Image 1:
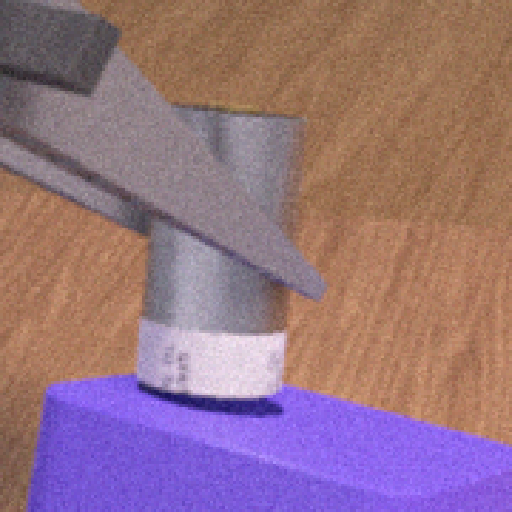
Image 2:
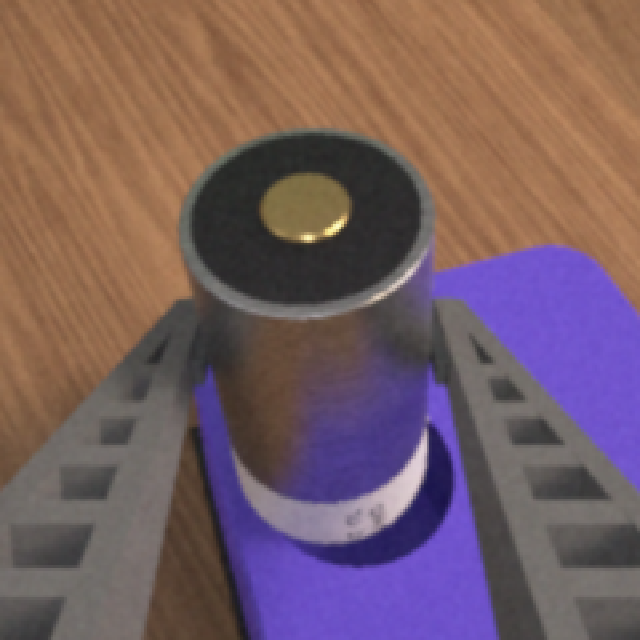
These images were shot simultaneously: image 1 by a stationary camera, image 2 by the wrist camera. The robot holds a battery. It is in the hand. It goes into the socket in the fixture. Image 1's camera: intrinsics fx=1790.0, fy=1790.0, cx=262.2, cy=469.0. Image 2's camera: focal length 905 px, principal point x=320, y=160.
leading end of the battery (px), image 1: x=208, y=382
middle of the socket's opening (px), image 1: x=210, y=397
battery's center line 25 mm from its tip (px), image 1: x=218, y=273
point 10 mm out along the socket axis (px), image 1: x=218, y=354
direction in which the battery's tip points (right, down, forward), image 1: [-0.10, 0.97, 0.23]
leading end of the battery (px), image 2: x=330, y=450
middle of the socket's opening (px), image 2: x=355, y=470
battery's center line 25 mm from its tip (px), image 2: x=322, y=369
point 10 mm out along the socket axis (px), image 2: x=356, y=438
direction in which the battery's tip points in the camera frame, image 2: [0.06, 0.72, 0.69]
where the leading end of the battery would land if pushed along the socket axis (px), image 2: x=330, y=457
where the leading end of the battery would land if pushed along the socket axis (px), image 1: x=206, y=393
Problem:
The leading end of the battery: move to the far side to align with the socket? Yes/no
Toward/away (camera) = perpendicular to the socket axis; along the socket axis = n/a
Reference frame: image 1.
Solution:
no
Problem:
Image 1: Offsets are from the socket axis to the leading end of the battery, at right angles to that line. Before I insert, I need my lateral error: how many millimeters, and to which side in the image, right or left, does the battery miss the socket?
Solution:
1.1 mm, left
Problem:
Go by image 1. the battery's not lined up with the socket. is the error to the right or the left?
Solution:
to the left
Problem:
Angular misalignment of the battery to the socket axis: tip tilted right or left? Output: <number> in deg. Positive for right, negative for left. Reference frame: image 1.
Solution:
5
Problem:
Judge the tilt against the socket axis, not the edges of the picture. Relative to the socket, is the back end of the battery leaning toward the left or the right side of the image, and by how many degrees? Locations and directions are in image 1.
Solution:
Toward the left side, 5 degrees
